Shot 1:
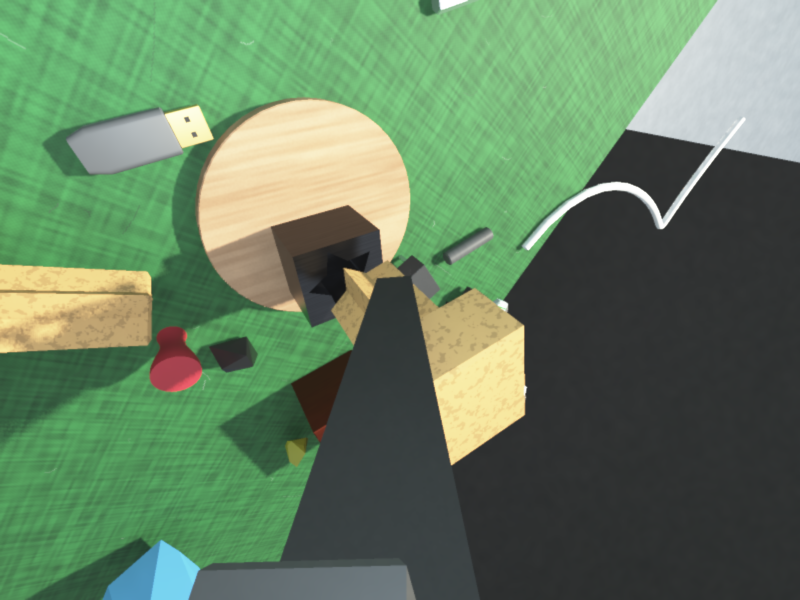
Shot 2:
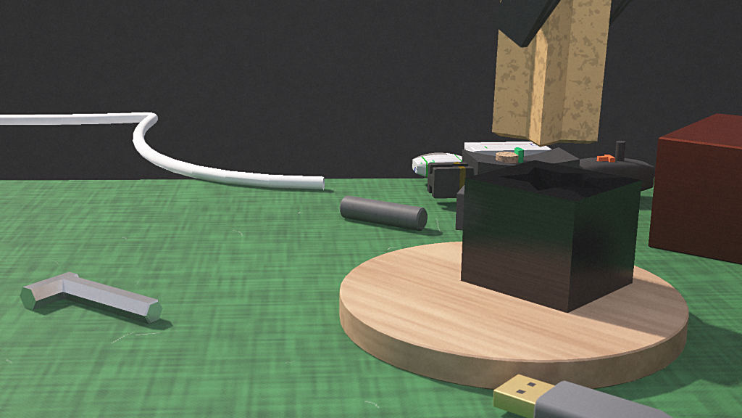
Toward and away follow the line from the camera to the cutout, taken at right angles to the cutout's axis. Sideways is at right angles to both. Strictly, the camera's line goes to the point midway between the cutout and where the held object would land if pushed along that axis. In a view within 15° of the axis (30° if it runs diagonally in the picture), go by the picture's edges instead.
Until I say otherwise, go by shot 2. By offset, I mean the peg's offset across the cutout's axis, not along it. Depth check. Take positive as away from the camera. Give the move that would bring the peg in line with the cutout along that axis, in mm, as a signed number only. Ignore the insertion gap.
-2.0

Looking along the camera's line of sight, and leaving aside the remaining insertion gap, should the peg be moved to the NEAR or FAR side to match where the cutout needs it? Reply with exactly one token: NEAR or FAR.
NEAR

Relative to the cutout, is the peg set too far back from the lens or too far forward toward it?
Too far back from the lens, 2.0 mm.

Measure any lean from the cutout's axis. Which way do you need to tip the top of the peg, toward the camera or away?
away

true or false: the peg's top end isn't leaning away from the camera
true

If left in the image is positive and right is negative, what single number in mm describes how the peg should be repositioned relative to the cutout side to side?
-3.2 mm

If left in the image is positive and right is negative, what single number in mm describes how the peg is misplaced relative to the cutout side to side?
+3.2 mm

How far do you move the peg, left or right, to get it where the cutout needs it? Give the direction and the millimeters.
3.2 mm right
